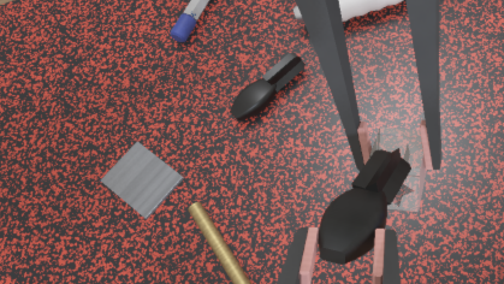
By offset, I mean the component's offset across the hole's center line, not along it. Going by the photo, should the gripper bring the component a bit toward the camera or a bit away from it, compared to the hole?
A bit away from the camera, 12.0 mm.
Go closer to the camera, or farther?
Farther.
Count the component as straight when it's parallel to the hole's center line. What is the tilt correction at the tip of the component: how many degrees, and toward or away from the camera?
3° away from the camera
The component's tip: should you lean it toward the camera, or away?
away
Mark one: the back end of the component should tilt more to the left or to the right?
right
